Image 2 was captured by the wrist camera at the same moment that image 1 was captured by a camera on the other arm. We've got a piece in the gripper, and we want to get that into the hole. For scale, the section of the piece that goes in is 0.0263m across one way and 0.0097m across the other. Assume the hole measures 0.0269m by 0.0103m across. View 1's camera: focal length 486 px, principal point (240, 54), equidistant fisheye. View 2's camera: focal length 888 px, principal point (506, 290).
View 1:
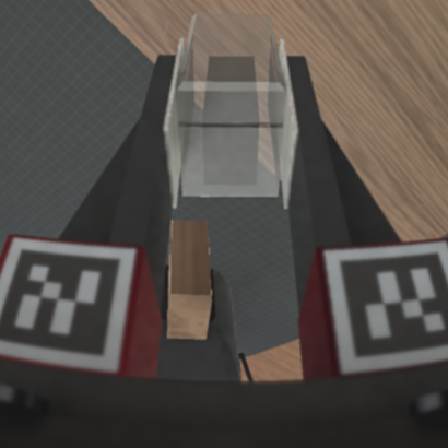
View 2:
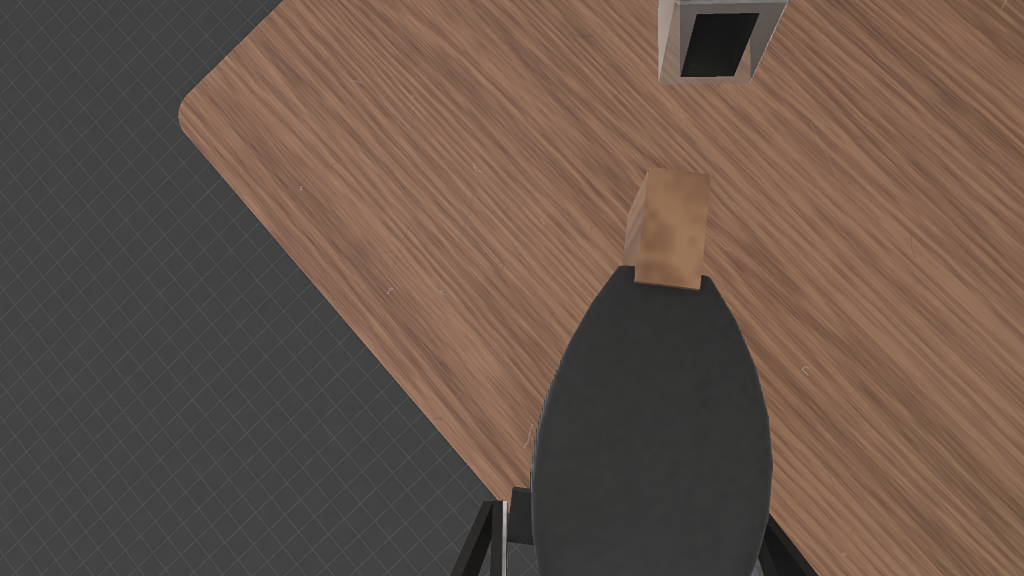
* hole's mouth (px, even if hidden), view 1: (230, 145)
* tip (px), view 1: (190, 255)
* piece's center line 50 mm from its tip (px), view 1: (181, 355)
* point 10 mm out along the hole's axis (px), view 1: (230, 180)
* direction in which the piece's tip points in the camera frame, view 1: [0.13, -0.91, -0.40]
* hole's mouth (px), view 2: (716, 47)
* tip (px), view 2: (666, 192)
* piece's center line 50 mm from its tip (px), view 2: (634, 491)
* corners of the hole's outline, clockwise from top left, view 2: (696, 14), (760, 12), (733, 76), (680, 77)
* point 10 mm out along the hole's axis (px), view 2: (717, 100)
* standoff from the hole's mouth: 28.9 mm
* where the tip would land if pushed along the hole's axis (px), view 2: (665, 31)
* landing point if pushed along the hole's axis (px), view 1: (184, 164)
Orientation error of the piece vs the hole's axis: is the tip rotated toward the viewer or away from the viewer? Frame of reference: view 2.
away
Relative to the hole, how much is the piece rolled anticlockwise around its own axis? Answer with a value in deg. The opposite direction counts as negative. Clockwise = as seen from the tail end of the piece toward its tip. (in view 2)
-4
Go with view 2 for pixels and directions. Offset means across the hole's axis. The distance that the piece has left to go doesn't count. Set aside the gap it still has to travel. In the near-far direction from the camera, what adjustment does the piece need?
Move it farther from the camera.
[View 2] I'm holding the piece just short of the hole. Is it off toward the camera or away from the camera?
It's off toward the camera.
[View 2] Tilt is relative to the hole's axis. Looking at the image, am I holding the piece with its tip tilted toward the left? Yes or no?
No
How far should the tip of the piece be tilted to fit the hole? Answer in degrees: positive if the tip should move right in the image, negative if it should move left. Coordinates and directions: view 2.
-6°
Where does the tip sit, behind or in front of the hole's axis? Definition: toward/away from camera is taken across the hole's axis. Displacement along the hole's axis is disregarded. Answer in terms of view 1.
in front
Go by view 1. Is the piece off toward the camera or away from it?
toward
